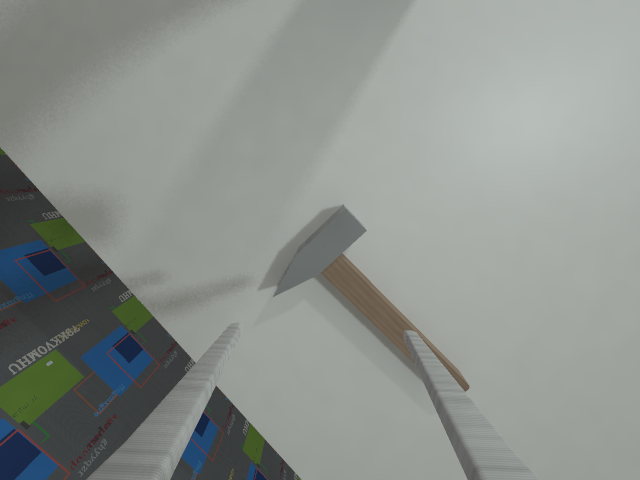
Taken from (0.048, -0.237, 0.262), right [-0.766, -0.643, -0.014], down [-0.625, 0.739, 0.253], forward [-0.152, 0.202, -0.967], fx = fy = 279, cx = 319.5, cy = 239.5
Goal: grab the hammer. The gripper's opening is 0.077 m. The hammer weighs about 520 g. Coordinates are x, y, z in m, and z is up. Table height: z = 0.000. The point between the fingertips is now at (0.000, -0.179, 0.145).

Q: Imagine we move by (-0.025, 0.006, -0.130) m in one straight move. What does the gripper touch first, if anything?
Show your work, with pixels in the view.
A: Path of the gripper's tip: (323, 330) to (339, 271)
Height above the table: 0.145 m to 0.015 m
After 0.121 m, a finger hits the hammer at (291, 270).
Answer: The hammer
